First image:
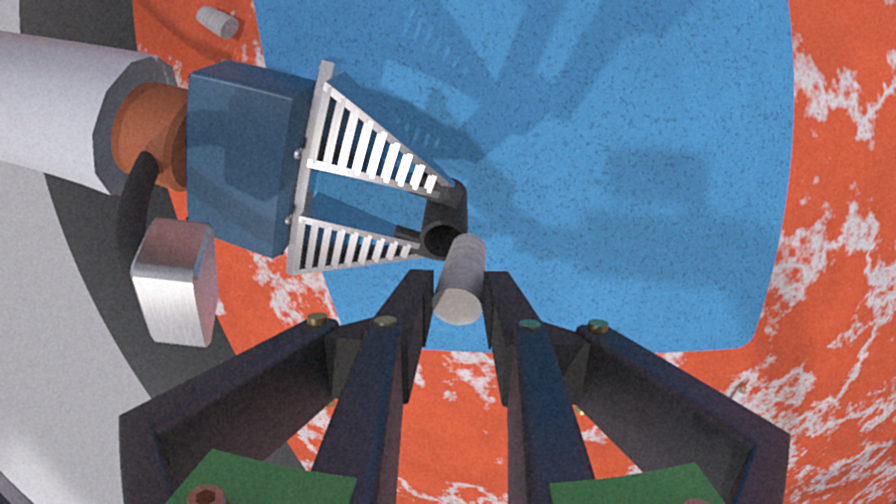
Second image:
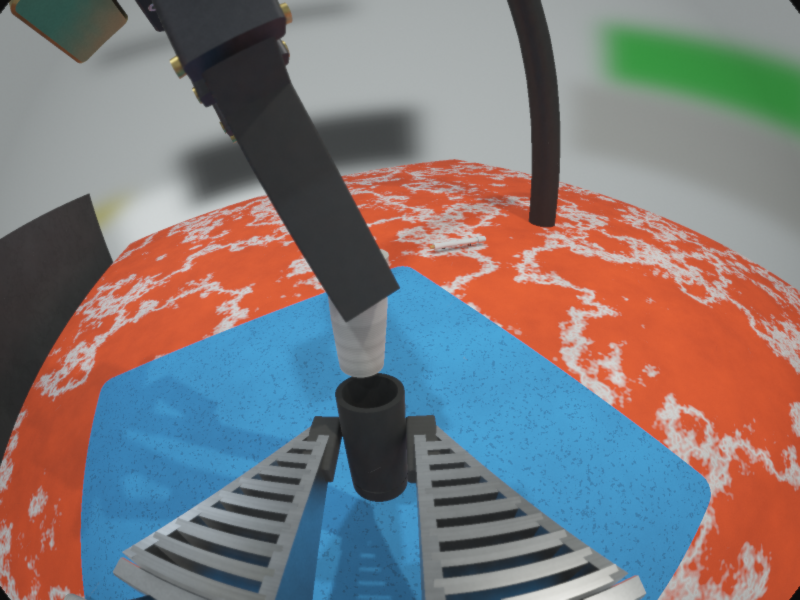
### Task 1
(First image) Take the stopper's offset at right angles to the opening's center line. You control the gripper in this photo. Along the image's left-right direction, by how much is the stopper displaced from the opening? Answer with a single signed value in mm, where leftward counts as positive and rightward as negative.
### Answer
-10.9 mm
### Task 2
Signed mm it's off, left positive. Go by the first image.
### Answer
-10.9 mm
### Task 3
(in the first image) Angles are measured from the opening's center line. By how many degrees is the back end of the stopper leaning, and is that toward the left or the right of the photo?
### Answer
7°, toward the left.
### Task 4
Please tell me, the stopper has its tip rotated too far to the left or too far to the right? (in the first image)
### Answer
Too far to the right.
